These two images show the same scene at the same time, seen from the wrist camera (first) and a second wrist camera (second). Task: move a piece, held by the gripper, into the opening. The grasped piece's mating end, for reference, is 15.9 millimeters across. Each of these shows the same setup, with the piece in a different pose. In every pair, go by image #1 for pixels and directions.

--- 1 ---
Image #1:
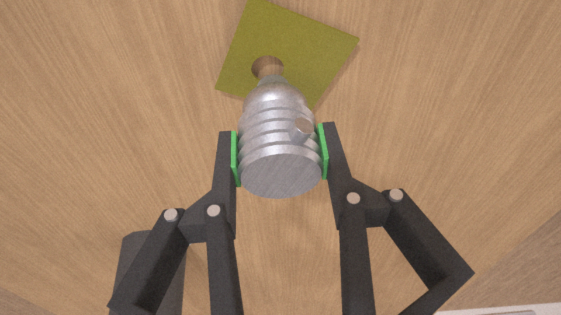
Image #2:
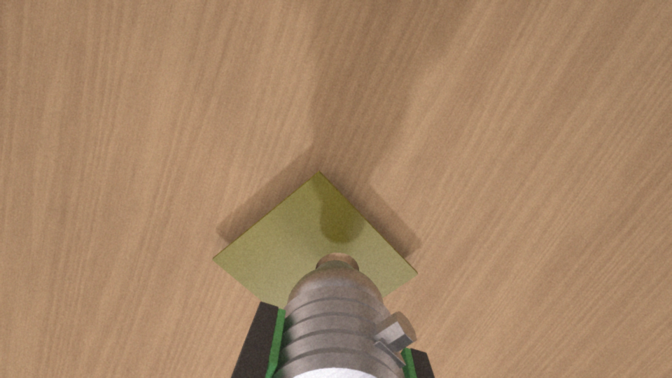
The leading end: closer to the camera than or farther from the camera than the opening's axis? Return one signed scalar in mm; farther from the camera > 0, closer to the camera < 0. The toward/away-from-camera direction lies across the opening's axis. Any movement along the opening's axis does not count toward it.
+3.3

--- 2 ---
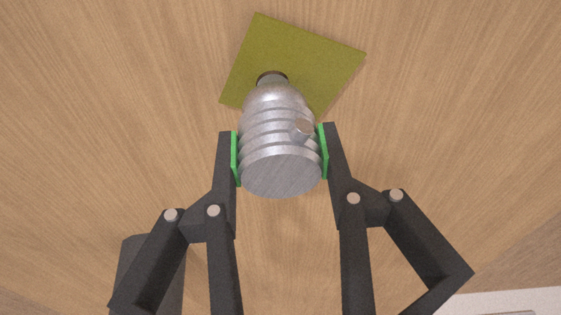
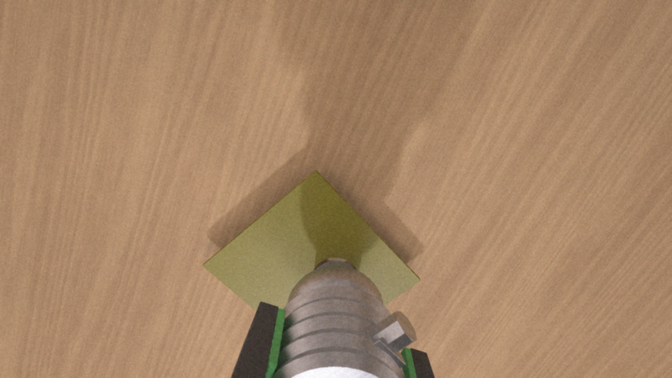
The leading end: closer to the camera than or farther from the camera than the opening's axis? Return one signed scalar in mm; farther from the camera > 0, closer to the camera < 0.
+0.4

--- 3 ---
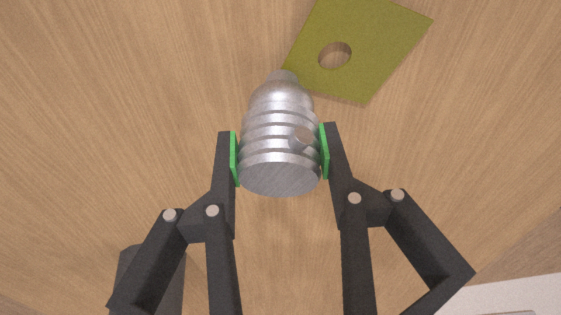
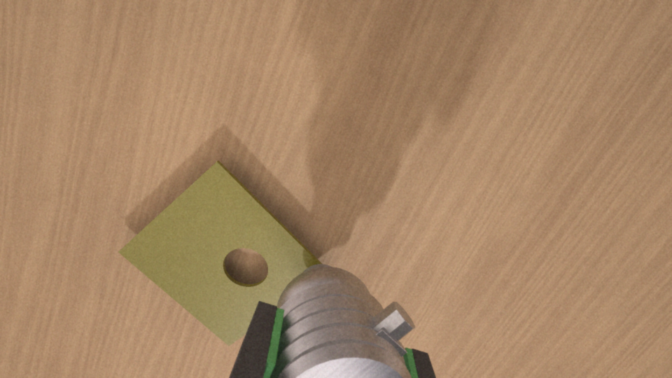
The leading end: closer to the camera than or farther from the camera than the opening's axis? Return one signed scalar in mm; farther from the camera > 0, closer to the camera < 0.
+1.1

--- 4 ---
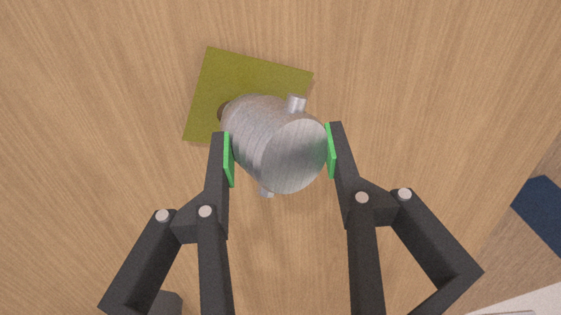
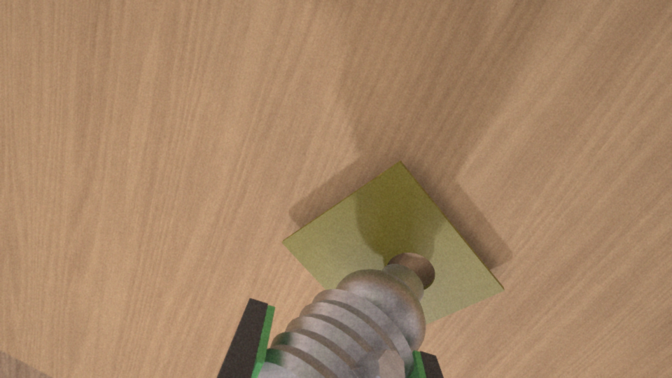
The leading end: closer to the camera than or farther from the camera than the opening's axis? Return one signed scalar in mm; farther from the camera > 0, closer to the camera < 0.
-2.0
